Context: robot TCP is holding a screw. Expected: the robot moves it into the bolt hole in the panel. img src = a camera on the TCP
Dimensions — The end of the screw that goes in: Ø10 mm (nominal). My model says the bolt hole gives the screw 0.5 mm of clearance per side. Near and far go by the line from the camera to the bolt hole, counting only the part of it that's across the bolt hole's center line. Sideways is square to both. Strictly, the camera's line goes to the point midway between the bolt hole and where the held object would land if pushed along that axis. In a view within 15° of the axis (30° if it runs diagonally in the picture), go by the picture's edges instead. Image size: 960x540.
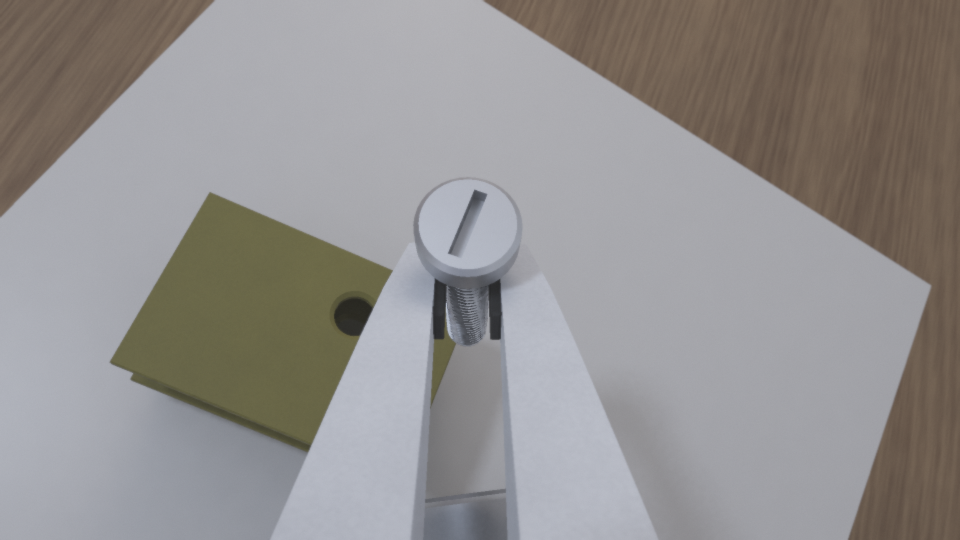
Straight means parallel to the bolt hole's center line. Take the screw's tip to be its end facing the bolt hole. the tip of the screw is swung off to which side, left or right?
right
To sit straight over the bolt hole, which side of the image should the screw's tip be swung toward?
Left
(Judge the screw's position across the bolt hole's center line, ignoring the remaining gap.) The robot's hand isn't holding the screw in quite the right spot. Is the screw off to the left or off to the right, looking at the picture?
It's off to the right.
